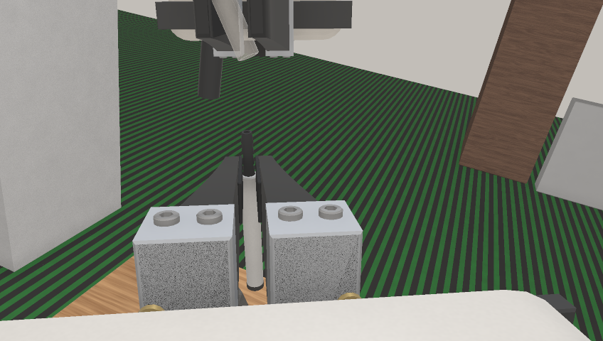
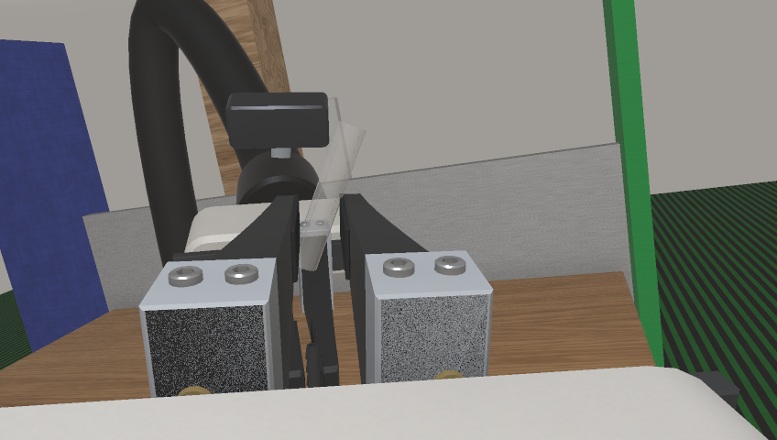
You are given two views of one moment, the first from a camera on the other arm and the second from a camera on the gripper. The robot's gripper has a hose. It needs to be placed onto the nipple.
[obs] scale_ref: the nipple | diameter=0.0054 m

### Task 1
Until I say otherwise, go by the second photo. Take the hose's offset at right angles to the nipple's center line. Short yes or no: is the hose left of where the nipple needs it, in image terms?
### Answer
Yes
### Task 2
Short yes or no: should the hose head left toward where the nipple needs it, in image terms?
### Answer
No
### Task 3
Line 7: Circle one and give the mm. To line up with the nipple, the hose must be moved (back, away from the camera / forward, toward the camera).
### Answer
Back, away from the camera, 5.5 mm
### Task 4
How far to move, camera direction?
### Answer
5.5 mm away from the camera.
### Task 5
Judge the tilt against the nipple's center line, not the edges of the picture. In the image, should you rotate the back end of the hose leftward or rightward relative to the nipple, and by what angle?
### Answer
Leftward, 21°
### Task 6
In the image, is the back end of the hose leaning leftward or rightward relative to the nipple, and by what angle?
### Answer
Rightward, 21°
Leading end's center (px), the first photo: (248, 56)
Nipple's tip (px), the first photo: (246, 131)
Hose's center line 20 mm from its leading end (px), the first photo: (227, 7)
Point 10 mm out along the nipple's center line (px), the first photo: (245, 109)
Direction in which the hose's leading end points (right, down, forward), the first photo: [0.36, 0.84, 0.40]
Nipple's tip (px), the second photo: (312, 345)
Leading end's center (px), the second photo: (303, 265)
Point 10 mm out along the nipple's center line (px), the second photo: (311, 318)
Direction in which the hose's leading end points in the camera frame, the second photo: [-0.35, 0.93, 0.15]
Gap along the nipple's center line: 30.4 mm
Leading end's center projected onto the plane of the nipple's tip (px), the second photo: (306, 351)
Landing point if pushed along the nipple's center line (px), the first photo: (252, 127)
